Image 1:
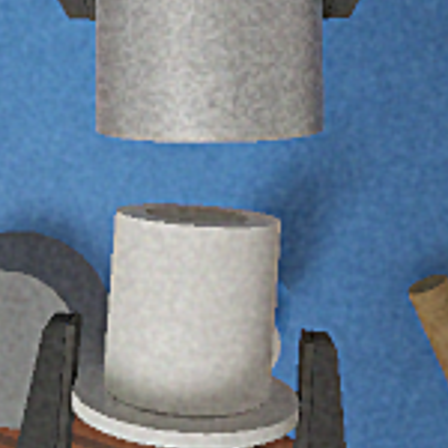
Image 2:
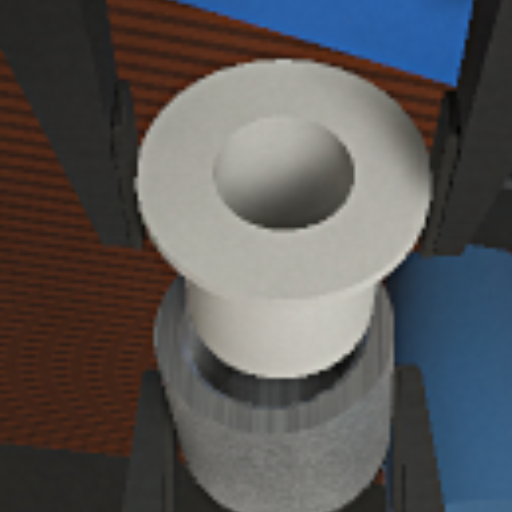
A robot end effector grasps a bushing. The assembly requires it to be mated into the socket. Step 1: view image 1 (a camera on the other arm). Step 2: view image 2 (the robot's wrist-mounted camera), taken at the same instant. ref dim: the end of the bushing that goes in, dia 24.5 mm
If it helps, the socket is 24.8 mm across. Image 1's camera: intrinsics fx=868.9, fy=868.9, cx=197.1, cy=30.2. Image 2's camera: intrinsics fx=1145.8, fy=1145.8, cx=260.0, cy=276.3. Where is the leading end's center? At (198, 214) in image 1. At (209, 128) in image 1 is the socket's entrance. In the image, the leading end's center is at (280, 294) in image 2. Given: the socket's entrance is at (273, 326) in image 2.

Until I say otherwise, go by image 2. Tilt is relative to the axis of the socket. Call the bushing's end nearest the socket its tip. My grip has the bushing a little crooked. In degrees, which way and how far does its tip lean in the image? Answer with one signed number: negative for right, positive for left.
4°
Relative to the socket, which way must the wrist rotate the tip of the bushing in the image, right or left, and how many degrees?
Right, 4 degrees
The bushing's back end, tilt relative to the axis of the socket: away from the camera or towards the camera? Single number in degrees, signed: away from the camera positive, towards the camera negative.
-5
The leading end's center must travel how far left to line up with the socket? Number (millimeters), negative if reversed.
1
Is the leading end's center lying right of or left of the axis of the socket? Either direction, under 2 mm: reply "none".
none
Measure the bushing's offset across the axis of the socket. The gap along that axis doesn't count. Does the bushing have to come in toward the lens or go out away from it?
out
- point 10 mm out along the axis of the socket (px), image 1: (210, 193)
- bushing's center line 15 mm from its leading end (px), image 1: (191, 317)
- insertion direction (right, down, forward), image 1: [-0.01, -1.00, 0.00]
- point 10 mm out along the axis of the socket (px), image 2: (268, 286)
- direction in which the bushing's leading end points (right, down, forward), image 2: [0.00, 0.52, 0.86]
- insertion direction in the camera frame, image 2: [0.07, 0.59, 0.81]
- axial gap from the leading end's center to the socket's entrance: 13 mm
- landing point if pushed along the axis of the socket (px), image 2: (285, 345)
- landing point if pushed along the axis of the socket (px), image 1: (197, 130)
